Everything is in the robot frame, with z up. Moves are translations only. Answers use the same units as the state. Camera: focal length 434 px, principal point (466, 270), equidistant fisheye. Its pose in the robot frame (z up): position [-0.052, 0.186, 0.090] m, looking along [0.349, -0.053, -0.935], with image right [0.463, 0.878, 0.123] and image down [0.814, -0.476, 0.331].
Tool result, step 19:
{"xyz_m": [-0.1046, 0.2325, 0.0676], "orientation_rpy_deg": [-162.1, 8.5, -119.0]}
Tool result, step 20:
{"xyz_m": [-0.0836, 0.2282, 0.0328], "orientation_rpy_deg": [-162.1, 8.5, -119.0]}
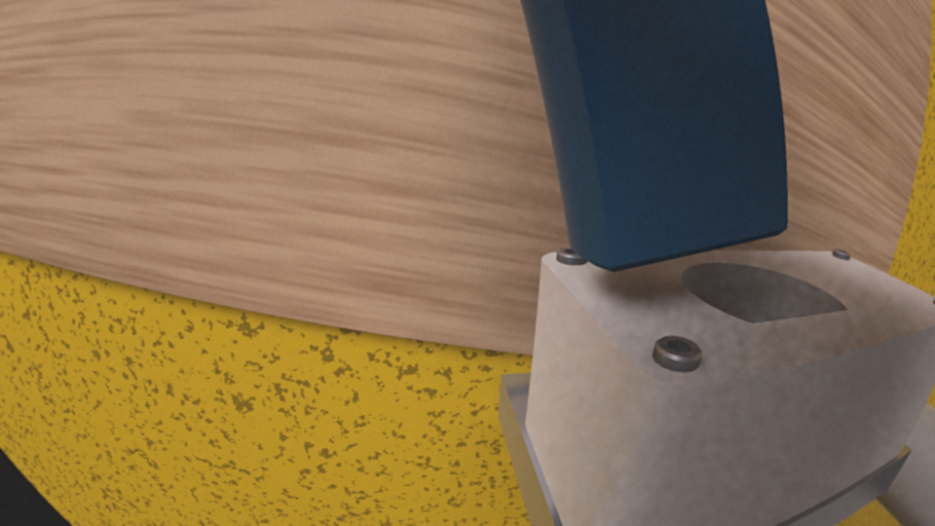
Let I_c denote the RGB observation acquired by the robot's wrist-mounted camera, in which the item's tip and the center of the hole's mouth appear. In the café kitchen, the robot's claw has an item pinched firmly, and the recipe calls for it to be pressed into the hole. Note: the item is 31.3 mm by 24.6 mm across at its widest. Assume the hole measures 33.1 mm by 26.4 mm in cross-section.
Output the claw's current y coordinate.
0.2282

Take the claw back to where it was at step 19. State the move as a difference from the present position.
[-0.0210, 0.0043, 0.0348]

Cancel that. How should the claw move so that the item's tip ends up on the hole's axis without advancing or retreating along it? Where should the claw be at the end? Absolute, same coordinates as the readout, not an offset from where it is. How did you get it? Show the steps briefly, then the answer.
Now at [-0.0836, 0.2282, 0.0328]
Move by [0.0113, 0.0204, -0.0011]
x: -0.0836 + 0.0113 = -0.0723
y: 0.2282 + 0.0204 = 0.2486
z: 0.0328 - 0.0011 = 0.0317
=> [-0.0723, 0.2486, 0.0317]
